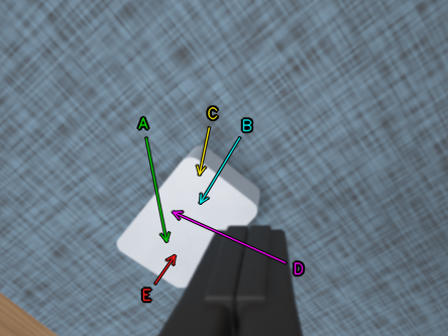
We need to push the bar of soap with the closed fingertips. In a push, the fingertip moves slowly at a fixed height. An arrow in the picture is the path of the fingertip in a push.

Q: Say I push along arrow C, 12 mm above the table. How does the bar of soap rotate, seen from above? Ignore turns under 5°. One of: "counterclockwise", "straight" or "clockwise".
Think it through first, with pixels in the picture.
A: The push goes from [209, 127] to [199, 174].
In the picture, it goes mostly down.
The center of mass is at [190, 218].
The push's line passes through the center of mass.
Pushing down, through the center of mass, slides it with almost no turn.
Answer: straight
